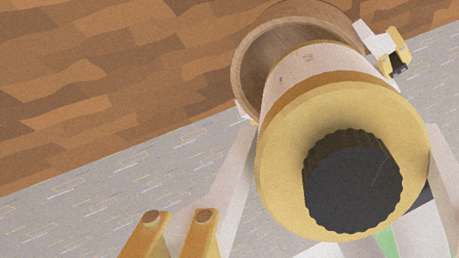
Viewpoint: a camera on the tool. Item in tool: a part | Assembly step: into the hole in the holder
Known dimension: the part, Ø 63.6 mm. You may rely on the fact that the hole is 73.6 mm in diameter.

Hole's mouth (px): (299, 82)
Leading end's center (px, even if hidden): (320, 93)
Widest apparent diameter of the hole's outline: 121 px
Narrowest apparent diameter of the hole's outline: 105 px
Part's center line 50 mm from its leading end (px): (335, 134)
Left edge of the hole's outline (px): (238, 74)
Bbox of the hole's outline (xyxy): [239, 25, 360, 131]
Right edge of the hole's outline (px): (359, 90)
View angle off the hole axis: 30°
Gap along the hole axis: 15 mm
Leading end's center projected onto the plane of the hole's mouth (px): (321, 81)
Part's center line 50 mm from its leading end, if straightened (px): (315, 154)
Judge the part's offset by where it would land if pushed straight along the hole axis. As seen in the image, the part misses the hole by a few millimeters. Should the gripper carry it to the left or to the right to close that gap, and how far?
To the left, 13 mm
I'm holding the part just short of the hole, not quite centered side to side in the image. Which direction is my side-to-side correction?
Leftward.
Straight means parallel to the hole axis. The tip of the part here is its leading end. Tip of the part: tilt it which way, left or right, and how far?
8° to the right
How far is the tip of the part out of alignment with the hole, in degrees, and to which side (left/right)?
8 degrees, left
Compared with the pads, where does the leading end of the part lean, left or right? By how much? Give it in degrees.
Left, 10°
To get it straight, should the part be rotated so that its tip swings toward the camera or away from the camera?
Toward the camera
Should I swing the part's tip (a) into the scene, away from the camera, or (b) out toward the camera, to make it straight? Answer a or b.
b
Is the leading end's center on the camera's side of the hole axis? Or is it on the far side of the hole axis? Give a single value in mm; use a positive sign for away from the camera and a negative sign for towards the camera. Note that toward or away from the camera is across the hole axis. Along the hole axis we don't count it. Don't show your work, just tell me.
-3
